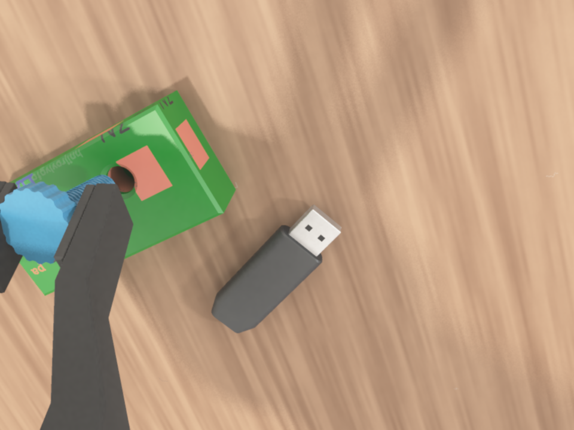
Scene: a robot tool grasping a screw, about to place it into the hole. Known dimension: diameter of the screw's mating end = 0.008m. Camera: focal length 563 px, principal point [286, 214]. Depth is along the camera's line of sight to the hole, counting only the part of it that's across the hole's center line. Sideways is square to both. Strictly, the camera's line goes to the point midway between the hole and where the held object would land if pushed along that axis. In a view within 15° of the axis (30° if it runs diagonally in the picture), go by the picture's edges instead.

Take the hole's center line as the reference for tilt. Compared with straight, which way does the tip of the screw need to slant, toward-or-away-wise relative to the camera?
Away from the camera
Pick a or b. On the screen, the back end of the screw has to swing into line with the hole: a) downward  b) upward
a
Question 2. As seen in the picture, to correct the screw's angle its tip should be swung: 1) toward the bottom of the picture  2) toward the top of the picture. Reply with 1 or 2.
2
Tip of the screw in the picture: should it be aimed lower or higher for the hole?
higher
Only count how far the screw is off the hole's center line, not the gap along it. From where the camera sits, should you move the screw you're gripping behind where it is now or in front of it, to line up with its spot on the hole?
In front
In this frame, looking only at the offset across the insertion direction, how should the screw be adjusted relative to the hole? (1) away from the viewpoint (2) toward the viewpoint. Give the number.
2
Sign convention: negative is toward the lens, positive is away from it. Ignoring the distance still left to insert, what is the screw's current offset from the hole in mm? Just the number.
1.9
